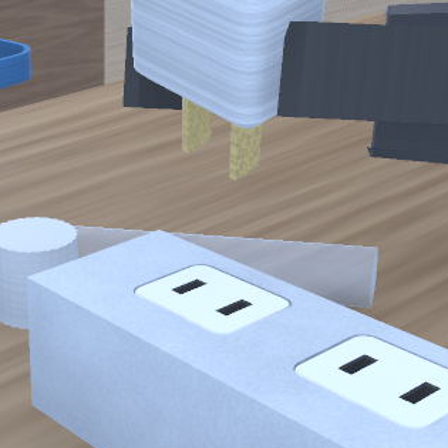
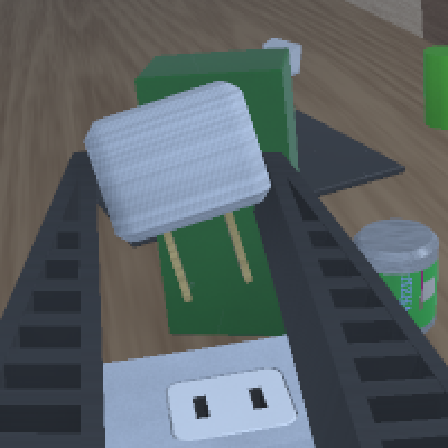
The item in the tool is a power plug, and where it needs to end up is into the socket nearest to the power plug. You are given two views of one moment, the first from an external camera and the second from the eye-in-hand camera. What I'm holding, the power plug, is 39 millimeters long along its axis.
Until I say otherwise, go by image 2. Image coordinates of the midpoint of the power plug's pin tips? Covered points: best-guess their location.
x=217, y=288

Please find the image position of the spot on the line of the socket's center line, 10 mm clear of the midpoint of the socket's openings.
x=226, y=366

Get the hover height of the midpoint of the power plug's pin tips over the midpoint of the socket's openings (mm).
29.4

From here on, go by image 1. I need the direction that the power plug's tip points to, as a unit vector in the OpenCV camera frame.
[0.12, 0.71, 0.70]

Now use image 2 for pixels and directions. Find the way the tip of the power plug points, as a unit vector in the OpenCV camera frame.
[0.32, 0.93, 0.15]

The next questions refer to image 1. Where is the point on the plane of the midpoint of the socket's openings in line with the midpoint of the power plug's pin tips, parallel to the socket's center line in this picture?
x=212, y=297

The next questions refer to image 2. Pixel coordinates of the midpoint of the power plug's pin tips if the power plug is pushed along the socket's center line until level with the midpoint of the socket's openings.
x=228, y=402

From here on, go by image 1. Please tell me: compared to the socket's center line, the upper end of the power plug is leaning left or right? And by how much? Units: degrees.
2 degrees left

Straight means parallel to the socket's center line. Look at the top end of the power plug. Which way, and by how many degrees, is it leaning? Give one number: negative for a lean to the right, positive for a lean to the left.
+2°

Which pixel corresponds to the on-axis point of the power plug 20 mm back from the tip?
x=222, y=65

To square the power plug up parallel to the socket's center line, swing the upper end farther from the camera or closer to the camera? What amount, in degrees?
16 degrees farther

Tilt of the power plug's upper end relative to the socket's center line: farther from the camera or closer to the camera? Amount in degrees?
16 degrees closer

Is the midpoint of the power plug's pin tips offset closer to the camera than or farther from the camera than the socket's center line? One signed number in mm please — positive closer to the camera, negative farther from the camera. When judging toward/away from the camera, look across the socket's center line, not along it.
0.2

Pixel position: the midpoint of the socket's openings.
x=211, y=296

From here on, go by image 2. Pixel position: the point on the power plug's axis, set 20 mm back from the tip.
x=188, y=196

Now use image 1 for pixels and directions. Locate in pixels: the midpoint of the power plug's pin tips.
x=220, y=159

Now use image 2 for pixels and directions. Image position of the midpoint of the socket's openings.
x=229, y=402

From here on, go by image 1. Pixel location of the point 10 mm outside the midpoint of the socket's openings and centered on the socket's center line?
x=213, y=252
